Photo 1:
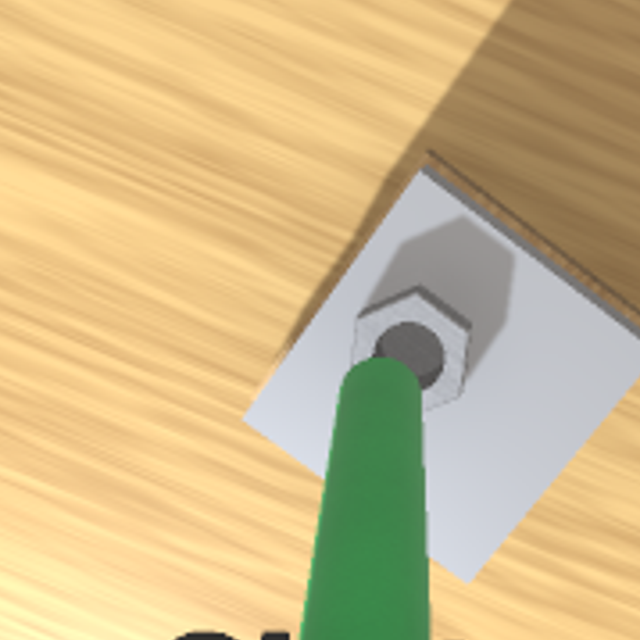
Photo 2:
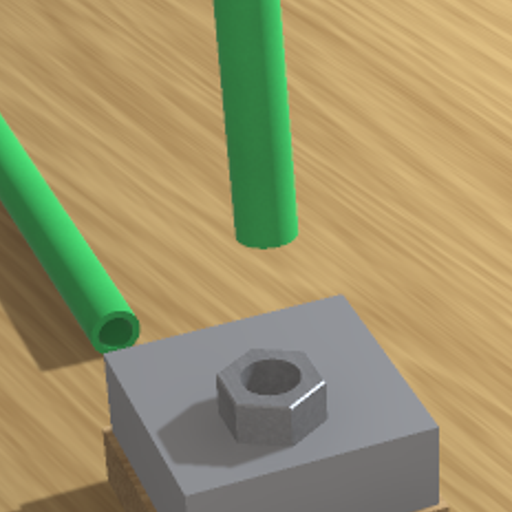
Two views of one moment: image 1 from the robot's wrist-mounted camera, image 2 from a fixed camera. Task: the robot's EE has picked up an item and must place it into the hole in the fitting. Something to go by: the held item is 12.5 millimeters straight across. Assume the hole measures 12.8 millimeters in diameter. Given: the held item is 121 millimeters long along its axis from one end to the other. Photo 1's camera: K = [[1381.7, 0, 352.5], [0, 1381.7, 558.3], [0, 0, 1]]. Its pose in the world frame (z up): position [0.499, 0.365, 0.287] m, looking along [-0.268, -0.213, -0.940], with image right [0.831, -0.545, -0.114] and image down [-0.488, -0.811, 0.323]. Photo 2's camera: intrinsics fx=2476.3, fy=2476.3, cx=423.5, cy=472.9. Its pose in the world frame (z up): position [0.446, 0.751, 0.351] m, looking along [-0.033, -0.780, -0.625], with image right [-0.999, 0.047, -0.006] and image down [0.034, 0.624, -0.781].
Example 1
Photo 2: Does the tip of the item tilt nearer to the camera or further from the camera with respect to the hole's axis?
nearer
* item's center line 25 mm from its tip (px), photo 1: (377, 448)
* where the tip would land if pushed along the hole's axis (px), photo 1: (399, 353)
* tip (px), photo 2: (266, 233)
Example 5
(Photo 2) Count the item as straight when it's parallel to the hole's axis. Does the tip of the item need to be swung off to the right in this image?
No.
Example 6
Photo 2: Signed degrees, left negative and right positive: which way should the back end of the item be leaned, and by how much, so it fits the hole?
+1.7°
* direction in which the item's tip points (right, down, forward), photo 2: [0.04, 0.83, 0.55]
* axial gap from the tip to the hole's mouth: 36.3 mm
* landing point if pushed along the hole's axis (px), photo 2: (274, 381)
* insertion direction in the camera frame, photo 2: [0.01, 0.78, 0.62]
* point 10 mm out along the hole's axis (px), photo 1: (404, 369)
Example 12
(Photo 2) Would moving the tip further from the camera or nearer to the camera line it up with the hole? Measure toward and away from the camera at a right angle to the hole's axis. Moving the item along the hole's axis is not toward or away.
further
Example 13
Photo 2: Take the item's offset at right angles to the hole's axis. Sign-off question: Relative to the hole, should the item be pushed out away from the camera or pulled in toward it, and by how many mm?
Out away from the camera, 1.5 mm
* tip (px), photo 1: (380, 397)
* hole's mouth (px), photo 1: (408, 358)
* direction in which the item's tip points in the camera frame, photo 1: [0.04, -0.38, 0.92]
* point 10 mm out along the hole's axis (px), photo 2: (268, 337)
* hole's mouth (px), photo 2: (270, 377)
